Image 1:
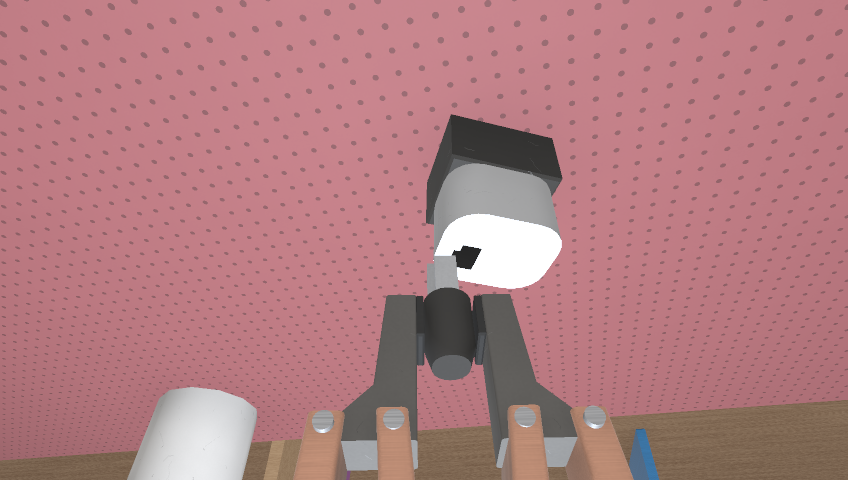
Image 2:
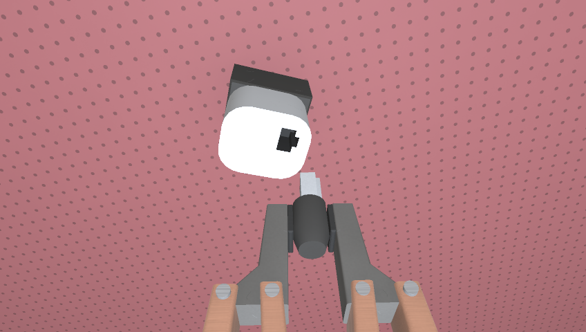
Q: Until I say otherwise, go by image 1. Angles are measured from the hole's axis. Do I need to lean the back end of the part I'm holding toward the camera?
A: No.
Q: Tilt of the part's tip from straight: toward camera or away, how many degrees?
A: Away, 7°
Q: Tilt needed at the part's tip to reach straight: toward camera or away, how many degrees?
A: Toward, 7°
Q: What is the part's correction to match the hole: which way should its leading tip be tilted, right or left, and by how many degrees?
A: Right, 3 degrees
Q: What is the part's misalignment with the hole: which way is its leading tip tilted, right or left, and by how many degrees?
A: Left, 3 degrees
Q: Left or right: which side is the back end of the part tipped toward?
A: Right
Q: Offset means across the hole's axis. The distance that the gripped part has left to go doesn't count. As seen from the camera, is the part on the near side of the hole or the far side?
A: near
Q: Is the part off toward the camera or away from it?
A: toward
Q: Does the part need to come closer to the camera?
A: No.
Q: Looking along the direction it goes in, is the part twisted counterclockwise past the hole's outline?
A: Yes.
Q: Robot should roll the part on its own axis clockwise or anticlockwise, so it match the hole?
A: clockwise
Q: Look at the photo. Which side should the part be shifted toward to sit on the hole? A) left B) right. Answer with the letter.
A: B
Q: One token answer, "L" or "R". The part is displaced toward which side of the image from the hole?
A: L
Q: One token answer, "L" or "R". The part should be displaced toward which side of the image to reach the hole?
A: R
